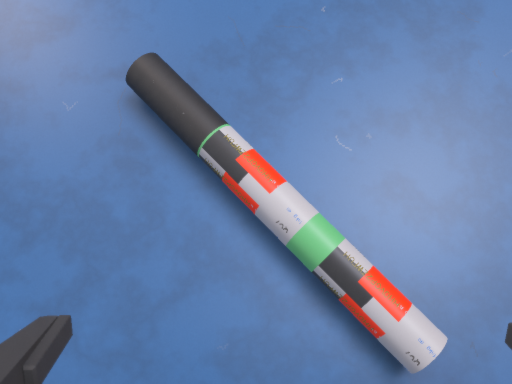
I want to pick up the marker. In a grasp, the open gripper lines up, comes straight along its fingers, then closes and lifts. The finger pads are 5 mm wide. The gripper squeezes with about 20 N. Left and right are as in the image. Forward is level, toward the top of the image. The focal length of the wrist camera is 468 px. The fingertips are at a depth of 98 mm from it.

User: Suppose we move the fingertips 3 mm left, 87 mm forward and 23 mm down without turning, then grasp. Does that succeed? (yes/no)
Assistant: no

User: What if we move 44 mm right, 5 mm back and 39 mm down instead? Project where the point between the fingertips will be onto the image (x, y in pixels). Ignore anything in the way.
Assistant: (432, 352)

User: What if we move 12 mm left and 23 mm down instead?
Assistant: (234, 332)
